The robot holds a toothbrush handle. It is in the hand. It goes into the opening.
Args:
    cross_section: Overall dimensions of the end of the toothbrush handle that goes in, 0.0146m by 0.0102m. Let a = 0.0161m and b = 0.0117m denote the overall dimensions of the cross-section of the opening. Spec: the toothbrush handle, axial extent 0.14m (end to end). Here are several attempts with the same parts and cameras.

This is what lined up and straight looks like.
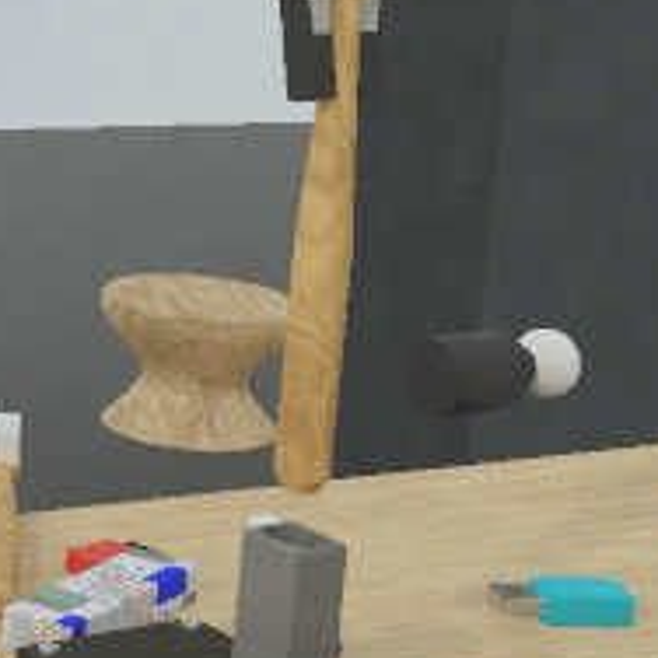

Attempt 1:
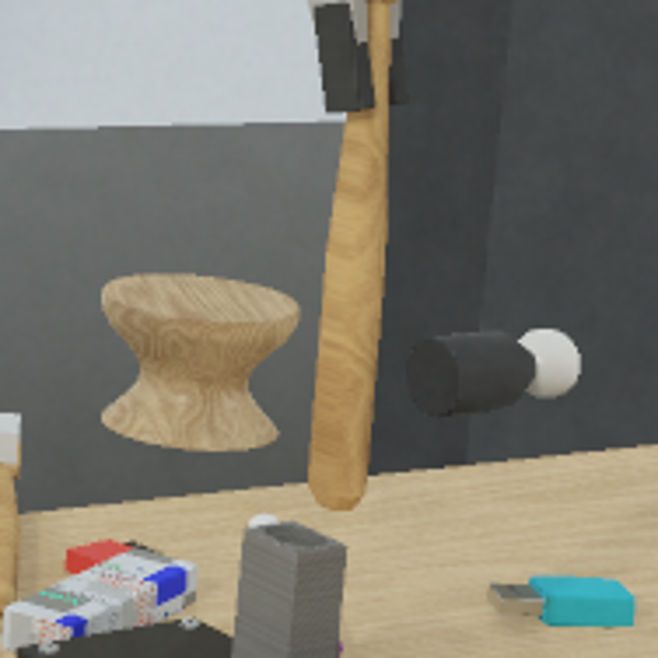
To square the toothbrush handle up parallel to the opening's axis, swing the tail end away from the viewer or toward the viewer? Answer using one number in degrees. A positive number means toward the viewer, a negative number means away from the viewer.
1

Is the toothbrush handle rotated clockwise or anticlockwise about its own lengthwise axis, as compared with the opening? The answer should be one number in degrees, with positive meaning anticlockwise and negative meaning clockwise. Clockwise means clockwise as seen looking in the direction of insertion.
0

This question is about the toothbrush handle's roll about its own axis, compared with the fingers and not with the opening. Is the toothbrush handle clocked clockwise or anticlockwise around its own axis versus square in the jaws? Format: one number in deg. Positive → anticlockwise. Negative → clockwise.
-19

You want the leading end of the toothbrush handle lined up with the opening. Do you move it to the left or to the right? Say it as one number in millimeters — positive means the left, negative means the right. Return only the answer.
8.2

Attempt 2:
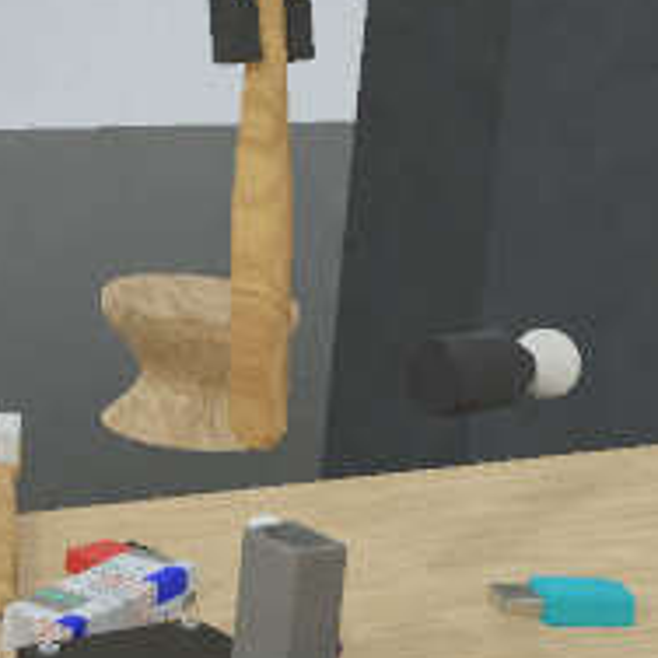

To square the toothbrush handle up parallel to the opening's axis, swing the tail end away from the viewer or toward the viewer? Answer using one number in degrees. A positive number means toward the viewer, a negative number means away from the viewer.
-3

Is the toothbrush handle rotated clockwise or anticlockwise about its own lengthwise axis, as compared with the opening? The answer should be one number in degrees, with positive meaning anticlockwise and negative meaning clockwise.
15

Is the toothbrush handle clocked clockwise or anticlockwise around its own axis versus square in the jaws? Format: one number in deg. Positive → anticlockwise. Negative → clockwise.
15

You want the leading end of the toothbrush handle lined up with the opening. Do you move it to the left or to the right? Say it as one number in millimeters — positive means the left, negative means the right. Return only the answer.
-10.9

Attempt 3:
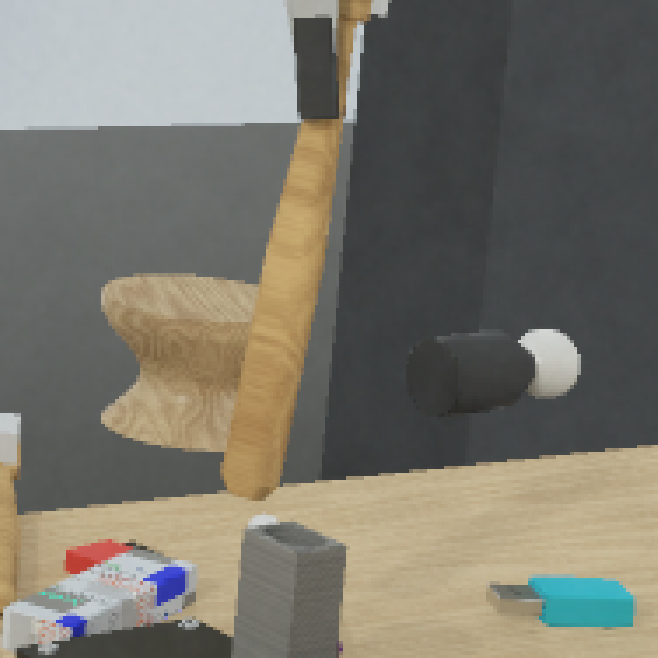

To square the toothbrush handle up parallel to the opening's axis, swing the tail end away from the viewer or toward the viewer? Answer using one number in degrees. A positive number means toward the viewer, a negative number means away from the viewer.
8

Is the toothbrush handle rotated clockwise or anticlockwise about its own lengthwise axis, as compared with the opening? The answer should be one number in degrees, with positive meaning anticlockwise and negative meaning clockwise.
15

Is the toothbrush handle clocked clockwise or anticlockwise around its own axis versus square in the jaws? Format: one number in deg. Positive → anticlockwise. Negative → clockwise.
-27

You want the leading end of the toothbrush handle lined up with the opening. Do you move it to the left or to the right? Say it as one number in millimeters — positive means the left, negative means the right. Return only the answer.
-12.1

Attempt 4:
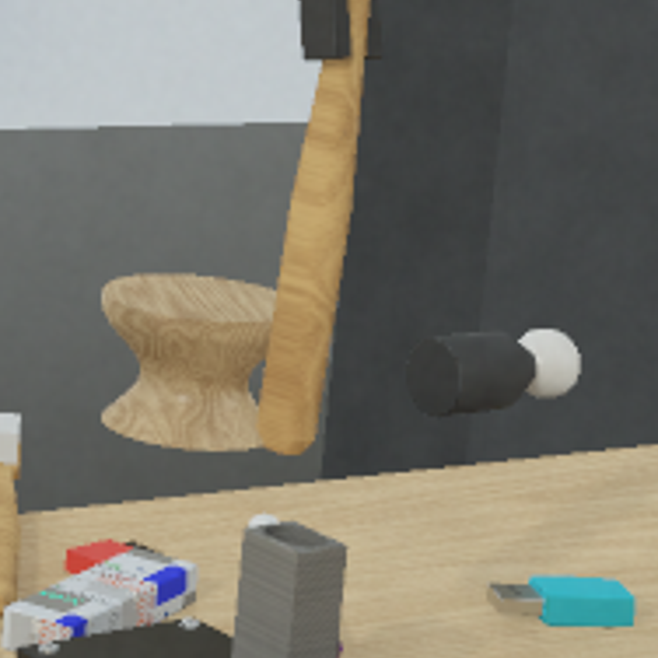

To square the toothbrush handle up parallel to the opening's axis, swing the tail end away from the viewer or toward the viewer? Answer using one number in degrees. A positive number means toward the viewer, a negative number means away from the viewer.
4

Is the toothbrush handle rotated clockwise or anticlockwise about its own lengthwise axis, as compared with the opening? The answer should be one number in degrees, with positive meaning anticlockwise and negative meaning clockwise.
10

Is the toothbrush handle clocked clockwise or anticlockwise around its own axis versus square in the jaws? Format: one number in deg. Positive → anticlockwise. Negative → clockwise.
-10

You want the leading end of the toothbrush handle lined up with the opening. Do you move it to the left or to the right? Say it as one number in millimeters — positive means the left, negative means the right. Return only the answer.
-4.8

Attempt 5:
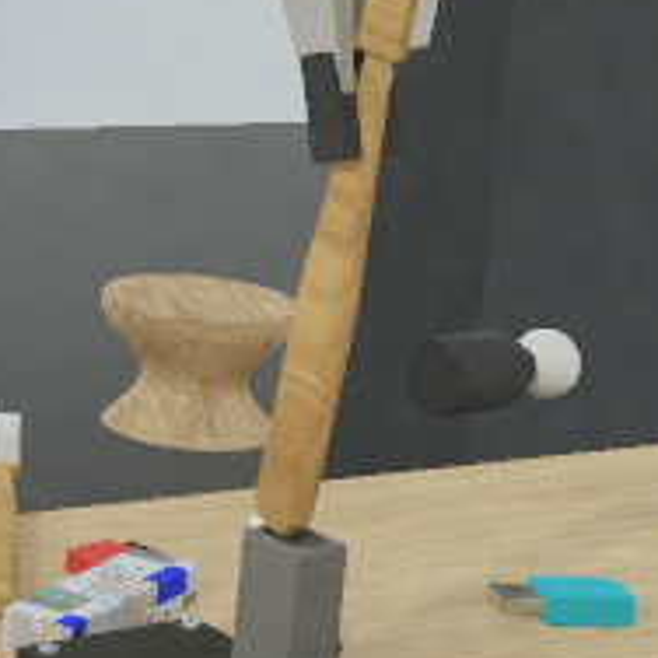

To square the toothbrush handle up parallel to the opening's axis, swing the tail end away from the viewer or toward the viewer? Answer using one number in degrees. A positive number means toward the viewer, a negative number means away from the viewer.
-8

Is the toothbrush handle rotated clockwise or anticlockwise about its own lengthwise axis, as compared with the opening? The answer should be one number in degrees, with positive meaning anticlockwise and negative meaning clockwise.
12

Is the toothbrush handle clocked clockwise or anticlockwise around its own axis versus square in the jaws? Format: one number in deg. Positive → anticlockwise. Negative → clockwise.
0

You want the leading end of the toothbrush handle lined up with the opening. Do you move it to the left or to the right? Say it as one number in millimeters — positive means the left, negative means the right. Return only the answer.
-3.8

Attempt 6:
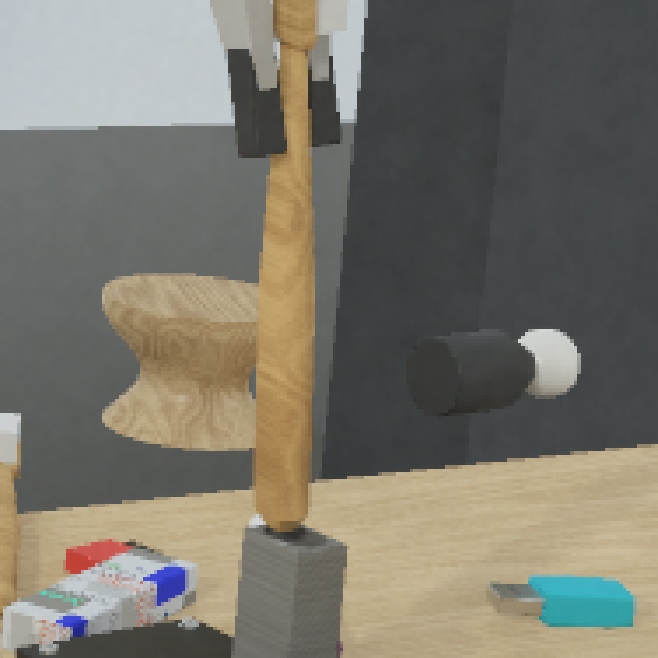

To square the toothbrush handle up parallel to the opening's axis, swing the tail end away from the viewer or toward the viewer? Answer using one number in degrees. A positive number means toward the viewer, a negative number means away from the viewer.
-8

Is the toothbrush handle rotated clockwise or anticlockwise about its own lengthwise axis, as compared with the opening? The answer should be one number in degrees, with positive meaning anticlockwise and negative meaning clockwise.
-5

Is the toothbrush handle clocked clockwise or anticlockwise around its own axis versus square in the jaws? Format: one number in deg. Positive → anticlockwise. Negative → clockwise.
0

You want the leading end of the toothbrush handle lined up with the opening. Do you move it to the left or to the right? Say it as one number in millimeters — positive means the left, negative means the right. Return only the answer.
-3.7

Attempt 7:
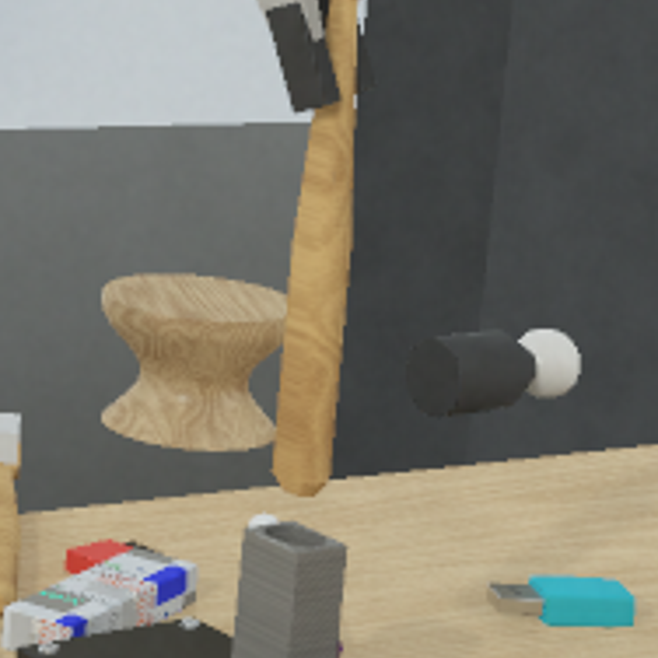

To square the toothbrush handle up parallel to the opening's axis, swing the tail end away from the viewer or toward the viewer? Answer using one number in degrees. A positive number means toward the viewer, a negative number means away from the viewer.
0

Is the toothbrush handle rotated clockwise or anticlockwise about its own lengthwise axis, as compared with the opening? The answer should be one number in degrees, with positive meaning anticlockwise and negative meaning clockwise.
0

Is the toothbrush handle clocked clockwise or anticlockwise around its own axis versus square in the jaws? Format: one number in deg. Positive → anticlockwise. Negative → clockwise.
-20

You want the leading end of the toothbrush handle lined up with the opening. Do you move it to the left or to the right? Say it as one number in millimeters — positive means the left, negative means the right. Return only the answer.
-0.1
